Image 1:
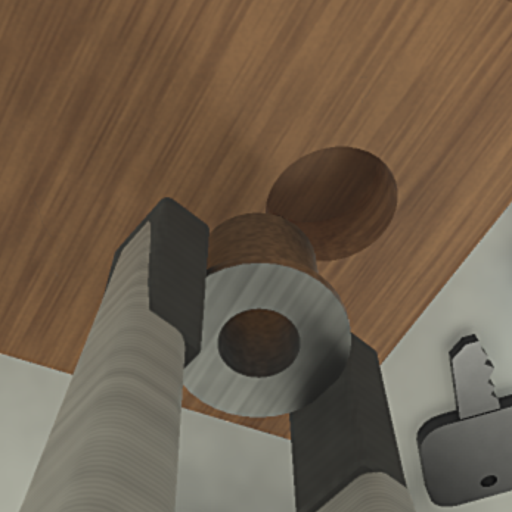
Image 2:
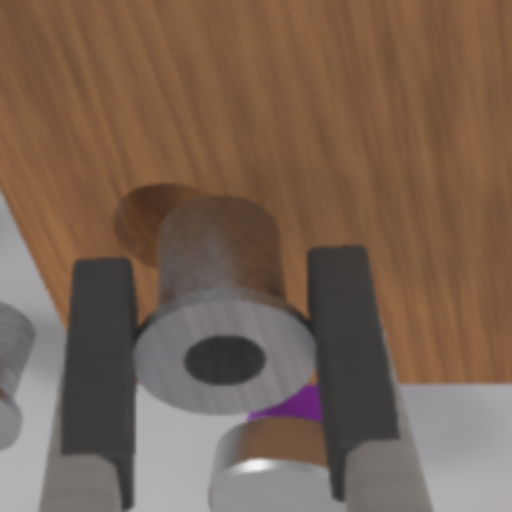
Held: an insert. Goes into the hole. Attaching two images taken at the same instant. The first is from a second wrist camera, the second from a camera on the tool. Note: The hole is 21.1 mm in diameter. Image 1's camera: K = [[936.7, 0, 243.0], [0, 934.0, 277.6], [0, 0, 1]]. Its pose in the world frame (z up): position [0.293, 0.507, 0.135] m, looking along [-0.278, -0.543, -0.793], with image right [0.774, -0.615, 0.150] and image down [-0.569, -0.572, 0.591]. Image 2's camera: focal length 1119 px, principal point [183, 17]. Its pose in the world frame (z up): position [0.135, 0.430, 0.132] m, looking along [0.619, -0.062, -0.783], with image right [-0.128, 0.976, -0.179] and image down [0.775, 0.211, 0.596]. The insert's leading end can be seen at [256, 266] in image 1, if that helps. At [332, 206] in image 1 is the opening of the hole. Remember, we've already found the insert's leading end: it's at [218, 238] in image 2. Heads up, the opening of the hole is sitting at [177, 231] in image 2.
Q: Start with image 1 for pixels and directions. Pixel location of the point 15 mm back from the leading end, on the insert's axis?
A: [258, 320]
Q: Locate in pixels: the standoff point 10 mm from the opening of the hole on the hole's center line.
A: [347, 242]
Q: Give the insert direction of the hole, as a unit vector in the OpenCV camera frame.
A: [-0.15, -0.59, 0.79]
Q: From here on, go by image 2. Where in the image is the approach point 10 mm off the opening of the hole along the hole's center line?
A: [165, 281]
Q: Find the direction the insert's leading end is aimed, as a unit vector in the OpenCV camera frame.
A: [-0.02, -0.60, 0.80]
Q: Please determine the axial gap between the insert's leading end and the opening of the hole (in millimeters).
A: 10
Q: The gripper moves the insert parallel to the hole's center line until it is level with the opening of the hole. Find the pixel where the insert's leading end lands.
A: [228, 186]
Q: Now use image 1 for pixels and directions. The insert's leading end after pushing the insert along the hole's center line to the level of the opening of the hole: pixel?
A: [246, 228]
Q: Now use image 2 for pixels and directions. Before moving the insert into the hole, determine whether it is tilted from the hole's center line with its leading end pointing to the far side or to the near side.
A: Far side
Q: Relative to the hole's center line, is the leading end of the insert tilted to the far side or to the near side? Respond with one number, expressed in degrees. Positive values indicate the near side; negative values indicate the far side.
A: -2
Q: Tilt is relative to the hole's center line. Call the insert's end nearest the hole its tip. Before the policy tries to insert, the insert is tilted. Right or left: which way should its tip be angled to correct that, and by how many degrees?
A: Right, 11 degrees
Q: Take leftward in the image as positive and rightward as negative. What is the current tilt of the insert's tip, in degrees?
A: 11°
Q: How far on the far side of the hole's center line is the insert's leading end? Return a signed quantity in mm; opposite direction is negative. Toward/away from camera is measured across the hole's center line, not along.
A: -12
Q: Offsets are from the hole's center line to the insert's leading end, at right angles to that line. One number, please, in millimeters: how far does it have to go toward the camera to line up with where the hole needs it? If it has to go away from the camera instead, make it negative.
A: -12 mm
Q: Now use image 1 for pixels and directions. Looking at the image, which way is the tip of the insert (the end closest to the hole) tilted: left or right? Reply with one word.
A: right
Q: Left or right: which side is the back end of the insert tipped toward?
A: Left
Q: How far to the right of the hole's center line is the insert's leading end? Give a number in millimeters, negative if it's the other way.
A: -14
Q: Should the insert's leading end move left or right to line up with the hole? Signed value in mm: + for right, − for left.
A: +14
